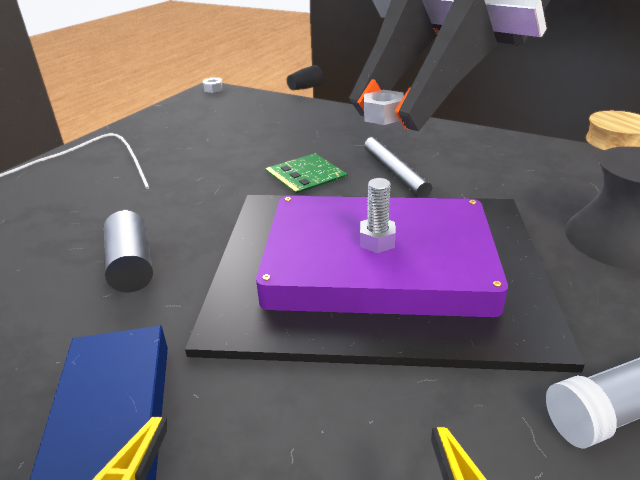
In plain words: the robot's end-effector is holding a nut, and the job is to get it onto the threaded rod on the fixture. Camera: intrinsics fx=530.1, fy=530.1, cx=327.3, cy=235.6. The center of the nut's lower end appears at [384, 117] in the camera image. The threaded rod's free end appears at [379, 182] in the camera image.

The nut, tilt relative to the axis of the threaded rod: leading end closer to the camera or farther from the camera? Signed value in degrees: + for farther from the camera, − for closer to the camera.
0

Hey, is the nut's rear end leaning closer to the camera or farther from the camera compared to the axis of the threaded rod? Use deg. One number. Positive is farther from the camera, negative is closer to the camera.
0

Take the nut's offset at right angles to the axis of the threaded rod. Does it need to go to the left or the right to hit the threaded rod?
left

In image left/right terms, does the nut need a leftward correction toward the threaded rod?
Yes

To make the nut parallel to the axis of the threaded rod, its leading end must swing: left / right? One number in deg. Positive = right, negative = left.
-2

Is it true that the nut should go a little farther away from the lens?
No

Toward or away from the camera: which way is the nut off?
Away from the camera

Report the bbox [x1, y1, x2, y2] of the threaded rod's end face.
[368, 177, 390, 188]

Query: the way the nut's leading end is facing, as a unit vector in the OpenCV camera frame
[0.07, 0.83, 0.55]

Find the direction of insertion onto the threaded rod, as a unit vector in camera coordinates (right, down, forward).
[0.02, 0.83, 0.56]

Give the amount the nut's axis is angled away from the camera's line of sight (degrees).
69

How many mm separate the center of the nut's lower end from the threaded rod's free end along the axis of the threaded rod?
33.8 mm

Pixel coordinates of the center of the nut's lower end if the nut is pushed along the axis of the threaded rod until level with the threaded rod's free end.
[381, 177]

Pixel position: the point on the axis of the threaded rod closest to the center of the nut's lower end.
[381, 121]
